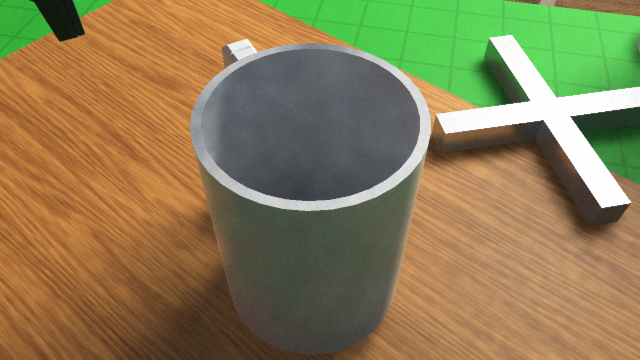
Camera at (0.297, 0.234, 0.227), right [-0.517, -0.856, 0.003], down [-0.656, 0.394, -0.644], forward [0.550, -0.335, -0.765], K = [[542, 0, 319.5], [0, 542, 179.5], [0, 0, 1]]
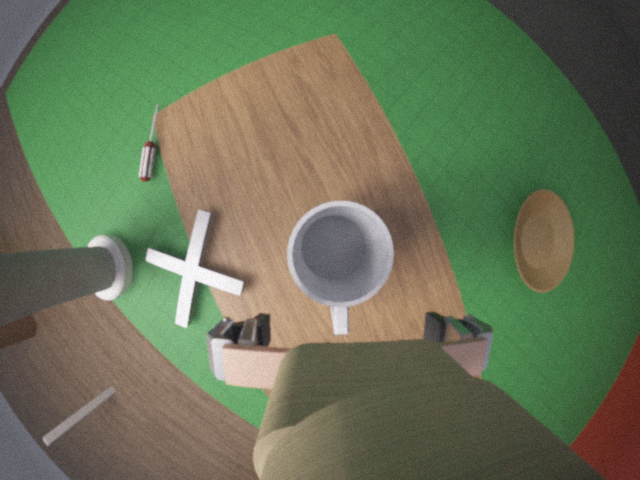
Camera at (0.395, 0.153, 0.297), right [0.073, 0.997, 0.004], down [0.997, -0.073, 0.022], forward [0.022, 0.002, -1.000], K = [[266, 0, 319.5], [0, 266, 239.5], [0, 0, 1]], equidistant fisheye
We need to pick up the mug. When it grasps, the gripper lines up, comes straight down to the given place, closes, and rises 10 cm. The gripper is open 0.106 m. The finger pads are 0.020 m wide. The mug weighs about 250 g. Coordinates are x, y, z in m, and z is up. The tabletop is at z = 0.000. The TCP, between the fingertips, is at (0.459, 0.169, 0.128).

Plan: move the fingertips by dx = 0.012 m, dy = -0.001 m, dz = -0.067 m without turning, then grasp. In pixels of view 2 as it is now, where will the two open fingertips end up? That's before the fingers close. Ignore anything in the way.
(283, 314) and (396, 314)

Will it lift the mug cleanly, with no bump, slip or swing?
Yes

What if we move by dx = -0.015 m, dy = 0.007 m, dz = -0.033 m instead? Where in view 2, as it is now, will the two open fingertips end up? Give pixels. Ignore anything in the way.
(285, 294) and (417, 293)

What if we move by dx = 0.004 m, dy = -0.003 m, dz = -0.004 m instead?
(268, 330) and (418, 329)

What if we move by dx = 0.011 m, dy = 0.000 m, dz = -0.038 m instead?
(280, 323) and (407, 322)

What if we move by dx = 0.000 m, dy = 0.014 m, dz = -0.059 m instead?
(297, 303) and (414, 302)

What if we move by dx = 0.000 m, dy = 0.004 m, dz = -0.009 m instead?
(278, 322) and (424, 320)

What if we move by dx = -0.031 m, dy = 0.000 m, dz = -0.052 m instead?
(277, 271) and (401, 272)

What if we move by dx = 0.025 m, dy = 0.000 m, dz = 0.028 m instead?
(268, 380) and (437, 374)

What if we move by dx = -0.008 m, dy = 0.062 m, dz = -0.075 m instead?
(349, 287) and (451, 284)
